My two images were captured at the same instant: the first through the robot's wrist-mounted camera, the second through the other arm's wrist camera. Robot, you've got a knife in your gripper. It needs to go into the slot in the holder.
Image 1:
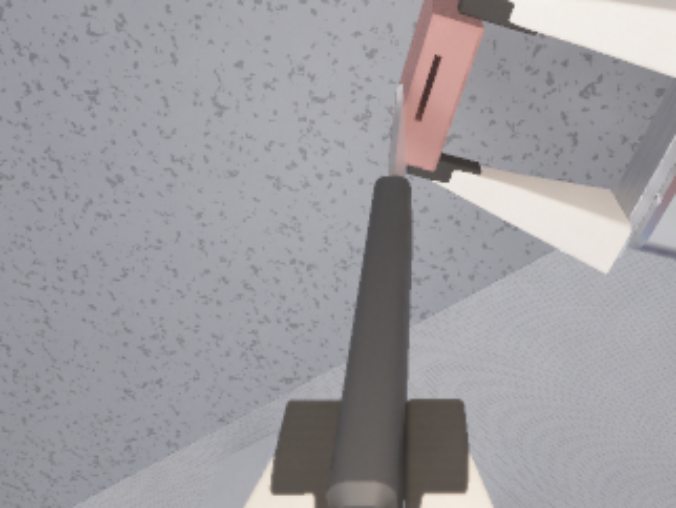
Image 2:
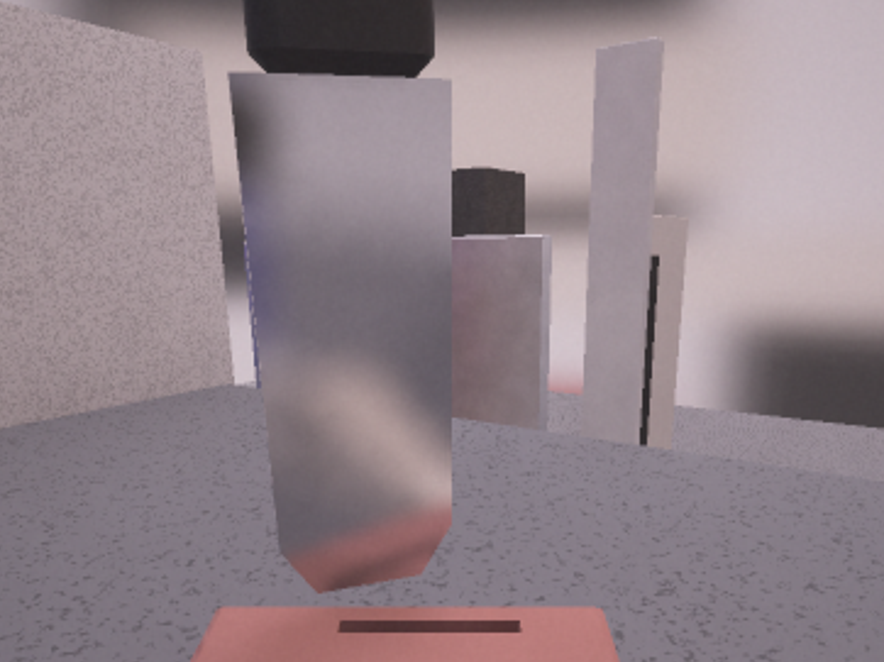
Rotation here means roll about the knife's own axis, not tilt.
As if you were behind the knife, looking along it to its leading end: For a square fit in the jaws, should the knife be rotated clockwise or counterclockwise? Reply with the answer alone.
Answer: clockwise
